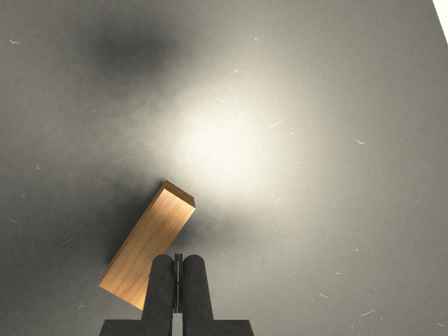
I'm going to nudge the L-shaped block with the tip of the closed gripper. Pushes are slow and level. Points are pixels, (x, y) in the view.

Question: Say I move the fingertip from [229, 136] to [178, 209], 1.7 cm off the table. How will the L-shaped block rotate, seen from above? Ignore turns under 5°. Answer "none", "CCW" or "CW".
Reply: none
